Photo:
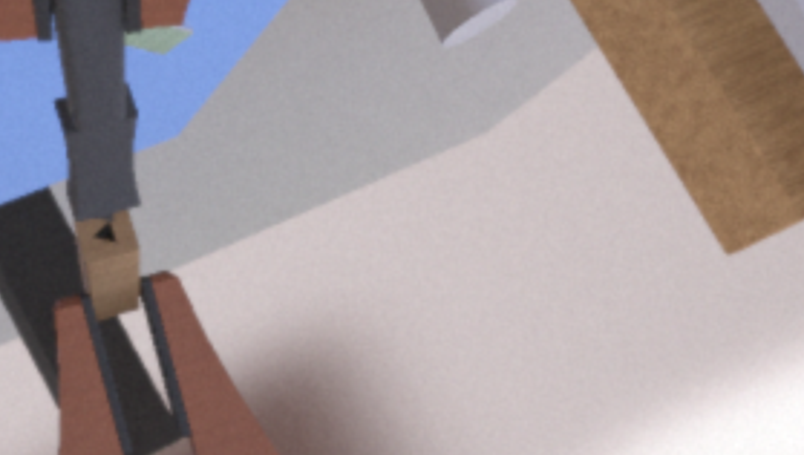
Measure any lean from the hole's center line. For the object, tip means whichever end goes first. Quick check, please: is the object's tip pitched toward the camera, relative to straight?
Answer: Yes

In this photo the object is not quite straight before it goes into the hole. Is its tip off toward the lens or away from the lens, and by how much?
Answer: Toward the lens, 8°
